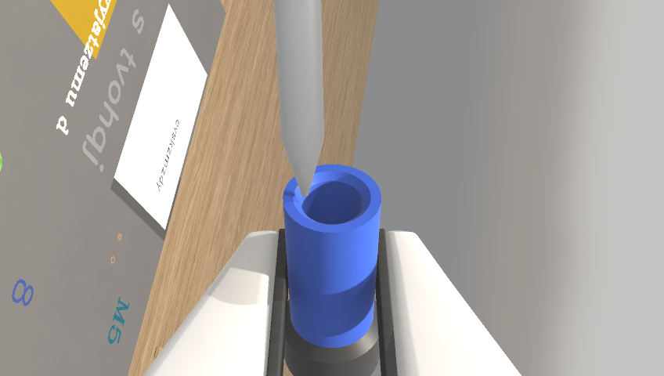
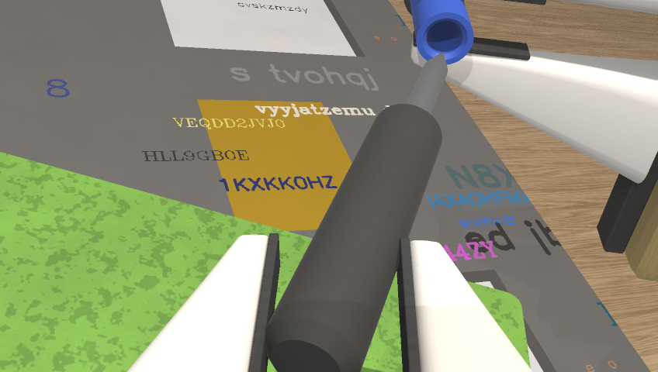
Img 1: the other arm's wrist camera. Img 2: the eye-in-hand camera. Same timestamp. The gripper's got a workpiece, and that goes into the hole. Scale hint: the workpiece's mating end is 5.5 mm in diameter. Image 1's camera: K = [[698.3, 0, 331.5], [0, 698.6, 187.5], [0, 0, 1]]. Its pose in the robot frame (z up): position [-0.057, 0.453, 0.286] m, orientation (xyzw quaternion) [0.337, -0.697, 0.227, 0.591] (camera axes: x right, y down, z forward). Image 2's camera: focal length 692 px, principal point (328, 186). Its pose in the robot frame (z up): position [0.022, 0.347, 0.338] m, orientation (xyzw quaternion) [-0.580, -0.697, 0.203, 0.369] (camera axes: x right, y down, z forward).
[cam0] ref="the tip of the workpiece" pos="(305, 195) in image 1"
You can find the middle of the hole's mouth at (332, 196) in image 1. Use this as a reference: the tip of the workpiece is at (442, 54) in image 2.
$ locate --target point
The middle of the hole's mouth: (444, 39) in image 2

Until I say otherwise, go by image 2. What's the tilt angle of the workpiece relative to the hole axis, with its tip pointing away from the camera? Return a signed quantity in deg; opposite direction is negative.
5
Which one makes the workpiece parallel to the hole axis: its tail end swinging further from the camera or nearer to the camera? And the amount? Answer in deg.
5° further
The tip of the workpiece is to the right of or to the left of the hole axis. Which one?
left
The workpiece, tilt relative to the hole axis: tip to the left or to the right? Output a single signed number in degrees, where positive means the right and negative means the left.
15
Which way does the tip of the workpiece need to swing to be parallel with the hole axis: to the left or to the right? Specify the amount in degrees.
15° left
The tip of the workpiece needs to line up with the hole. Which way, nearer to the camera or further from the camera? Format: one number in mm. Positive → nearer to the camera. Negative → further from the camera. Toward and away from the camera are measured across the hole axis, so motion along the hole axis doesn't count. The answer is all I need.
3.3
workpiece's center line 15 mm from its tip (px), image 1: (300, 86)
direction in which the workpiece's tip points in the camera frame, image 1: [0.02, 0.89, 0.45]
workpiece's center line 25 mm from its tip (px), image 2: (419, 106)
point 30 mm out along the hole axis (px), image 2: (460, 106)
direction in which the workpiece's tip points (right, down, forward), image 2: [0.31, -0.57, 0.76]
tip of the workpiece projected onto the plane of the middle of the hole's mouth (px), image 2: (442, 53)
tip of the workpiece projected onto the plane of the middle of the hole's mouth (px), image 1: (305, 196)
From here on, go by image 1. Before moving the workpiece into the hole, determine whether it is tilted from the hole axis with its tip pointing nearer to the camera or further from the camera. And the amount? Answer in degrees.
16° nearer
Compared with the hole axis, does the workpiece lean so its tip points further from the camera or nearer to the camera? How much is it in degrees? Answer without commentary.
16° nearer
